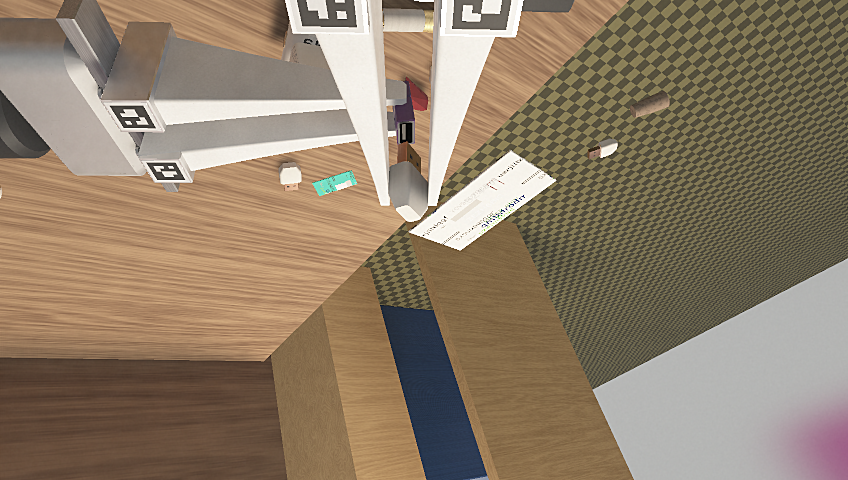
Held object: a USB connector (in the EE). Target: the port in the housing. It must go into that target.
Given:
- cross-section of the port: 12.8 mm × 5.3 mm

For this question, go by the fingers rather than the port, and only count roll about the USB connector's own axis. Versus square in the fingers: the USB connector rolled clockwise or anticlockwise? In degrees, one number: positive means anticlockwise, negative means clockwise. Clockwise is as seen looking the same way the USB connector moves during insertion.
29

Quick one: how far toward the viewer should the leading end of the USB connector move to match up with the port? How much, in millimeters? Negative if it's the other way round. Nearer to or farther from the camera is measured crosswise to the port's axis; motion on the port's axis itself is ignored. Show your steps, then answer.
Tip at (409, 151), port at (406, 133)
Gap along the axis ≈ 12.1 mm
Pushed straight in, it lands at (406, 128)
Its miss has a component of 4.5 px toward the viewer
Scale that way ≈ 1.6 px/mm
Offset = 4.5 / 1.6 = 2.8 mm
So: -2.8

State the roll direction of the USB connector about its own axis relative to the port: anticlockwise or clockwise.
Anticlockwise

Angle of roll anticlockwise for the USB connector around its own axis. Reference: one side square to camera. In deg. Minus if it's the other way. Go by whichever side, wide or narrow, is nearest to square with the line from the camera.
30

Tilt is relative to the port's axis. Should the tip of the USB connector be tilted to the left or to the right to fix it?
The tip should be tilted to the left.

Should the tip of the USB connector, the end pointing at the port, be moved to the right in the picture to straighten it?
No
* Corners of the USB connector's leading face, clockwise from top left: (397, 144), (407, 140), (421, 157), (411, 161)
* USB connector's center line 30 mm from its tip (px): (408, 213)
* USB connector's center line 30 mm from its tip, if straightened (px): (418, 212)
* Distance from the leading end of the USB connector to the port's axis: 2.9 mm
